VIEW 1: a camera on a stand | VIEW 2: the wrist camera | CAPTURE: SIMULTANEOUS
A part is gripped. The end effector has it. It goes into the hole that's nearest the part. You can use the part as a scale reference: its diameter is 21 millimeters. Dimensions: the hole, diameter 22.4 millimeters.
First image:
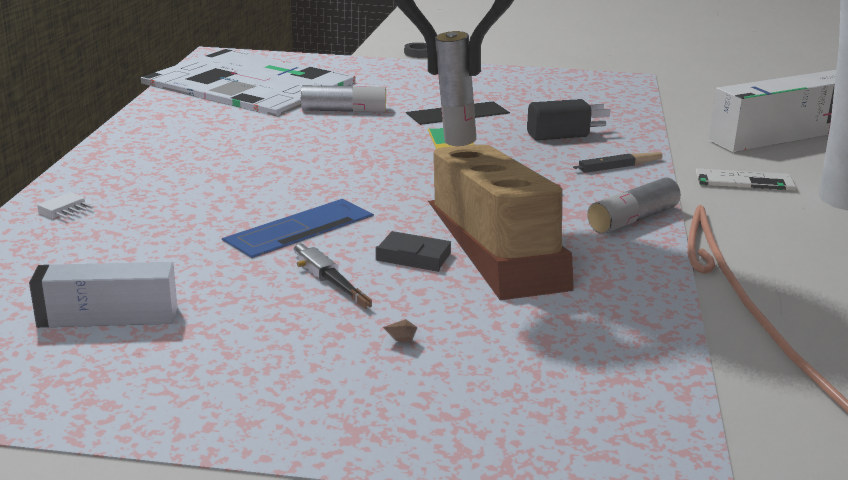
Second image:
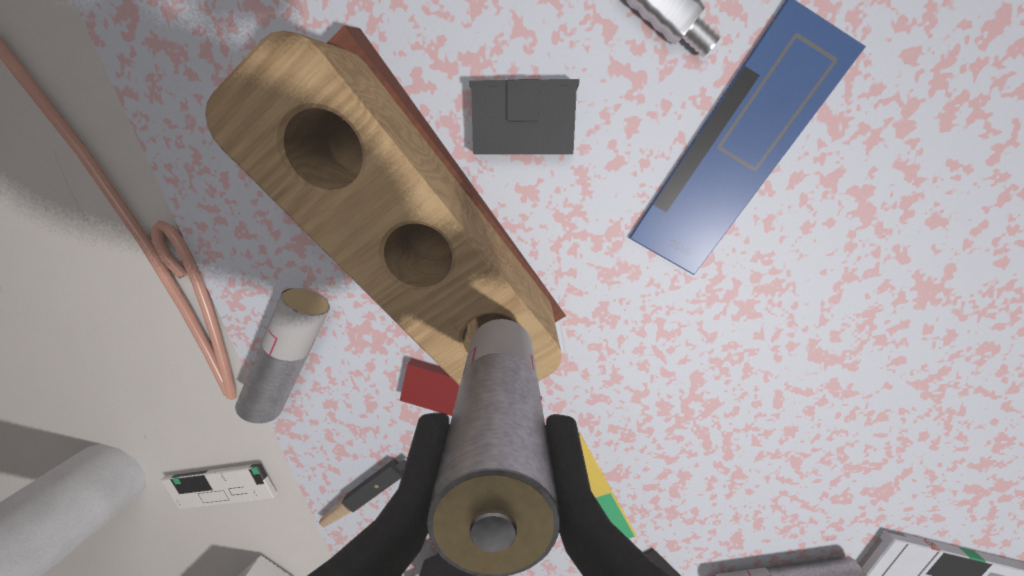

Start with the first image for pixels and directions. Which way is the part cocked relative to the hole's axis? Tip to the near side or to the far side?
far side

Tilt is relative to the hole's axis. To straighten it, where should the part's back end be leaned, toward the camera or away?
It should be leaned away from the camera.

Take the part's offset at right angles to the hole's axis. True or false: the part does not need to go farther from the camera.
False

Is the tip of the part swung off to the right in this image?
Yes.
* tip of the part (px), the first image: (460,140)
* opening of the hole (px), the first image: (467,153)
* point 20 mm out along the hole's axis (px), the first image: (467,123)
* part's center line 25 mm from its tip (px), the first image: (457,104)
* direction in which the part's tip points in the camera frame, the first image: [0.09, 0.87, 0.48]
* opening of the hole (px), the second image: (492,342)
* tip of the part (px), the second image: (501,348)
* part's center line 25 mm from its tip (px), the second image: (499,384)
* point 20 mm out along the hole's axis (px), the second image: (490,377)
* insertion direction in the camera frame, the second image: [-0.01, -0.44, 0.90]
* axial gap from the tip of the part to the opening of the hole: 10 mm
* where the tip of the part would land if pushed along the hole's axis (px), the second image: (501,332)
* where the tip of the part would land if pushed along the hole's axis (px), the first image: (460,154)

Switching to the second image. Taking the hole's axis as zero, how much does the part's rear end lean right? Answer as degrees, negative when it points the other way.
-1
